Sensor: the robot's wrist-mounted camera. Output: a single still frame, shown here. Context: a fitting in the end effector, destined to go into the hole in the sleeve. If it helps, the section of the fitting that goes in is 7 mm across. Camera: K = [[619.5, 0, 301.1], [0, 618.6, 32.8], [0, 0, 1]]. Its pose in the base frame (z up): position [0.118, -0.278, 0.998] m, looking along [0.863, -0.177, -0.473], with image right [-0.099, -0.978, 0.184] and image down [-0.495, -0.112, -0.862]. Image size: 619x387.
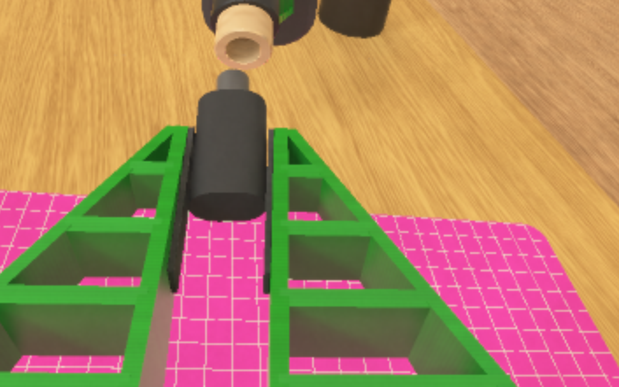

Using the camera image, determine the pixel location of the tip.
(233, 79)
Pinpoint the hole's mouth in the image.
(243, 51)
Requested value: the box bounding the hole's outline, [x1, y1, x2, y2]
[225, 38, 260, 63]
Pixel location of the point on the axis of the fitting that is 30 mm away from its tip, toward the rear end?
(227, 205)
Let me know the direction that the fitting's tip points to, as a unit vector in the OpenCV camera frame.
[-0.04, -0.70, 0.71]
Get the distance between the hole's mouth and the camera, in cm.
13.5 cm
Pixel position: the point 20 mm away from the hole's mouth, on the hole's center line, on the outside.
(238, 123)
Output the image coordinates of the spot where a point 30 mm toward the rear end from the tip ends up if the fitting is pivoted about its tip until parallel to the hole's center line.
(223, 202)
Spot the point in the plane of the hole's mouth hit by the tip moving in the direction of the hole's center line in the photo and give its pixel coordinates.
(234, 62)
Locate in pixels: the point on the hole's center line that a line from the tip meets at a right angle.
(242, 67)
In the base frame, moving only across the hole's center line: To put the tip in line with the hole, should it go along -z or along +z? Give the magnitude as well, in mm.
+z, 3.8 mm
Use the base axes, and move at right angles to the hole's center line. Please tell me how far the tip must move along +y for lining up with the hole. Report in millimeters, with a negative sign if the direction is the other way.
-1.3
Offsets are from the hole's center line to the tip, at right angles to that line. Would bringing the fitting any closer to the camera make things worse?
No
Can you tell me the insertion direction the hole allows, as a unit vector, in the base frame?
[0.97, -0.03, 0.24]
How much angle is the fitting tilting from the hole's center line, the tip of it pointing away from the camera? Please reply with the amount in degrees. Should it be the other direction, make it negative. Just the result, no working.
-1
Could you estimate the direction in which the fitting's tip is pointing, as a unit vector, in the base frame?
[0.97, 0.00, 0.26]
